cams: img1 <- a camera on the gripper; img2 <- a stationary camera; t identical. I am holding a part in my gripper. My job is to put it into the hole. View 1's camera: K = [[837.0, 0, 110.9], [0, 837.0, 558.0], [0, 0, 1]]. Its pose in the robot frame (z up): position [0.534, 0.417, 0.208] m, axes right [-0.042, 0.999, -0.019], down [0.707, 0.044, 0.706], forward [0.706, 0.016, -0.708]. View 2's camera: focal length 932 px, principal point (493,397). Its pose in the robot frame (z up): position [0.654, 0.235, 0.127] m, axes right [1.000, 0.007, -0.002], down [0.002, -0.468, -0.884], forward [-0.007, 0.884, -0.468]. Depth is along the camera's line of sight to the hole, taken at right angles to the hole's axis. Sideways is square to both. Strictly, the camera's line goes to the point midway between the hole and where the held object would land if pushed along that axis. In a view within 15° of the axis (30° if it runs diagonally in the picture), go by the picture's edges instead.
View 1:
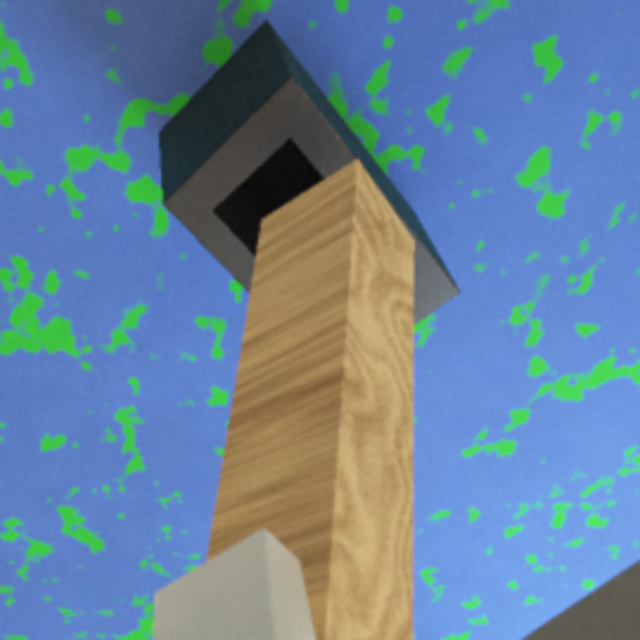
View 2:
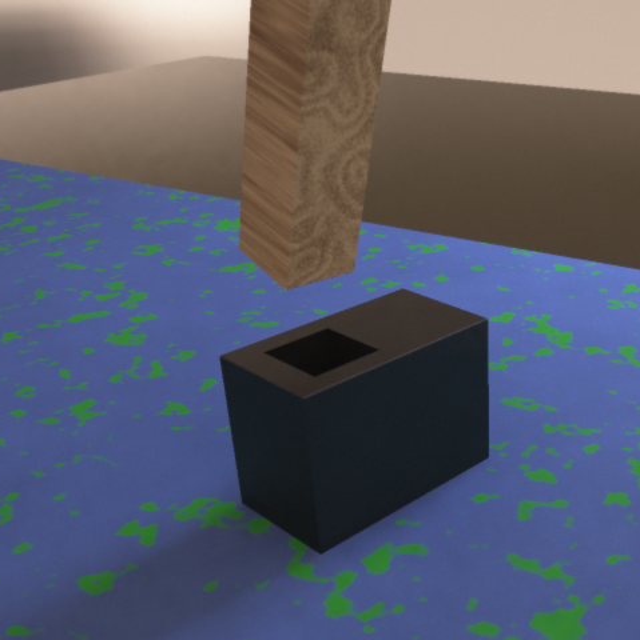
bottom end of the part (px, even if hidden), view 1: (337,228)
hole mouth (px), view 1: (280,210)
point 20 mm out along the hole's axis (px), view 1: (293,251)
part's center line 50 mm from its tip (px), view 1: (322,414)
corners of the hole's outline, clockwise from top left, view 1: (211,210), (290,136), (350,209), (272,275)
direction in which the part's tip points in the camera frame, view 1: [0.20, -0.82, 0.54]
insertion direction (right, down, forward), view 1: [0.02, -0.71, 0.71]
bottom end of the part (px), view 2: (296,261)
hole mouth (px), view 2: (321,351)
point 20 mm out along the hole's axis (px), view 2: (314,278)
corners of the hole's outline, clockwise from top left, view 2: (263,352), (327,328), (379,349), (314,377)
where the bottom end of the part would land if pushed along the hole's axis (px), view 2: (304,339)
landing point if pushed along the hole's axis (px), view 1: (320,185)

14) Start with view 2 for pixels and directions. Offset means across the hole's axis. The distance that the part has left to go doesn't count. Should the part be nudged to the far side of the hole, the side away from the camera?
No

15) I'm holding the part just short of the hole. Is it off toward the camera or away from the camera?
It's off away from the camera.

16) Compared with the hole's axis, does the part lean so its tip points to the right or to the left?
left

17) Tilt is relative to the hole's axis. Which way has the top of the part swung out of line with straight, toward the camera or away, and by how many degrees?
Toward the camera, 12°

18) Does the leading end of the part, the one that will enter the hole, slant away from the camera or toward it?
away

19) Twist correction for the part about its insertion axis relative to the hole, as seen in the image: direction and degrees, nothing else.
counterclockwise 3°

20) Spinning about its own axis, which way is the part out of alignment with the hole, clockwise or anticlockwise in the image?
It's out clockwise.

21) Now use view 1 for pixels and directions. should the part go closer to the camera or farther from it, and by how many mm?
farther from the camera, 1 mm

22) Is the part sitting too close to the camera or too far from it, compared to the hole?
Too close
